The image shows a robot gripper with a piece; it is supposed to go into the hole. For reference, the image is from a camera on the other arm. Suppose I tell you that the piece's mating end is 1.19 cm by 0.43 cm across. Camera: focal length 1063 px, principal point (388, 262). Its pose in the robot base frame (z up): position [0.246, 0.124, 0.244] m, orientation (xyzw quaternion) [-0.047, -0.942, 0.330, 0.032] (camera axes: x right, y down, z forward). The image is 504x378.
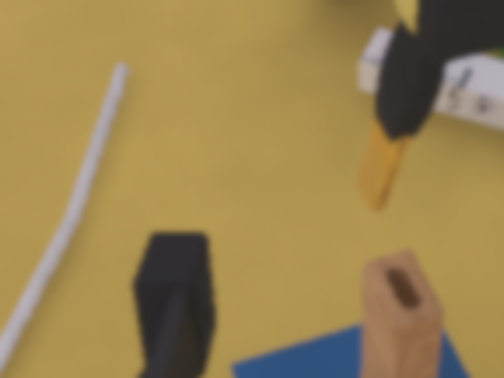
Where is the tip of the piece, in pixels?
(370, 193)
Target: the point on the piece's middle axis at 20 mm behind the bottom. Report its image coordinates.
(393, 124)
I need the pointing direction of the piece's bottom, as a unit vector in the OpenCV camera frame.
[-0.26, 0.67, 0.70]
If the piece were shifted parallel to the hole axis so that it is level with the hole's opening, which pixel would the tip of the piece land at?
(369, 227)
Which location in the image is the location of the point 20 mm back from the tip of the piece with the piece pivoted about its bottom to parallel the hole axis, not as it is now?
(371, 127)
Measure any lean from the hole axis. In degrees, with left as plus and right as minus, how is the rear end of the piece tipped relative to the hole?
-13°
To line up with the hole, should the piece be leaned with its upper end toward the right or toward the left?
Its upper end should be leaned toward the left.
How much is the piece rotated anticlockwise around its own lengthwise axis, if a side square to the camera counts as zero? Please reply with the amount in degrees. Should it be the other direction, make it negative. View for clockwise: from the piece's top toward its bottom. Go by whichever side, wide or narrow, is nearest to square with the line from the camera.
35
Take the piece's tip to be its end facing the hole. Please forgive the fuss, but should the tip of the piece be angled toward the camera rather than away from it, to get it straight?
No
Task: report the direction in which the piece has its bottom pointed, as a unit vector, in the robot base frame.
[0.24, 0.06, -0.97]
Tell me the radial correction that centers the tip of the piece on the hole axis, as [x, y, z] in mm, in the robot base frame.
[-5.7, 17.5, 0.0]
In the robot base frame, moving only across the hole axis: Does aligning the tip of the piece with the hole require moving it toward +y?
Yes
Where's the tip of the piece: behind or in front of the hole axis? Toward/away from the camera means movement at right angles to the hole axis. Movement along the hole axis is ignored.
Behind
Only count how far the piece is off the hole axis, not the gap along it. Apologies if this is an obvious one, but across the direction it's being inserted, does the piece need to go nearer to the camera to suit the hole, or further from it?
nearer
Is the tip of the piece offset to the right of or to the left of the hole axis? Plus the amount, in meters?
0.008 m left
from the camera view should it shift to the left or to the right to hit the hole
to the right
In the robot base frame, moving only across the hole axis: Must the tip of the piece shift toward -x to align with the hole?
Yes
